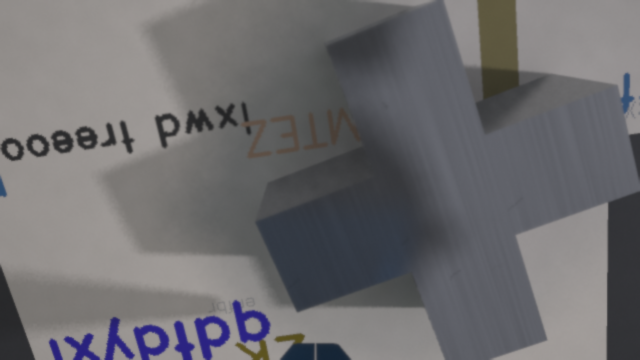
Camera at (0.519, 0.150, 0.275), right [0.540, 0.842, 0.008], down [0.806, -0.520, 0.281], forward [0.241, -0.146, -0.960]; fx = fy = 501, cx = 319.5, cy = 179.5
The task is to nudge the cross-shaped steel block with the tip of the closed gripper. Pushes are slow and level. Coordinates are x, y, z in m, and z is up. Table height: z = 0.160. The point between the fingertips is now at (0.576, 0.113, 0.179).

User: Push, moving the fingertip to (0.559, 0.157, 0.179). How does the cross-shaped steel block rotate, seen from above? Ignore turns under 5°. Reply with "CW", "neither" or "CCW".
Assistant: neither
